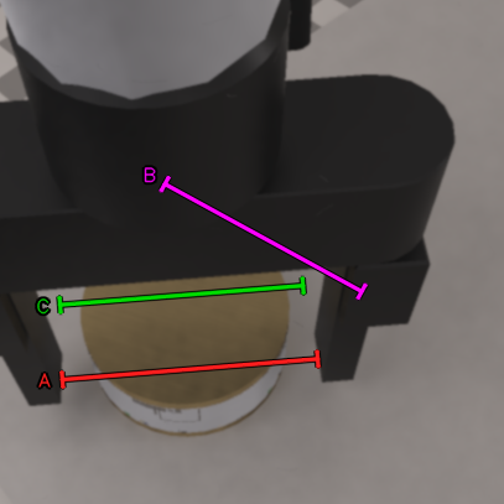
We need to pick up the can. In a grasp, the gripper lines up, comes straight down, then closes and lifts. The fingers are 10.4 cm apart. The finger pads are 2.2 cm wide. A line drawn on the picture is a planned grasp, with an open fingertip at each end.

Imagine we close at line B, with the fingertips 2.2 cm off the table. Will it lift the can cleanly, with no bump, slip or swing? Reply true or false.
false
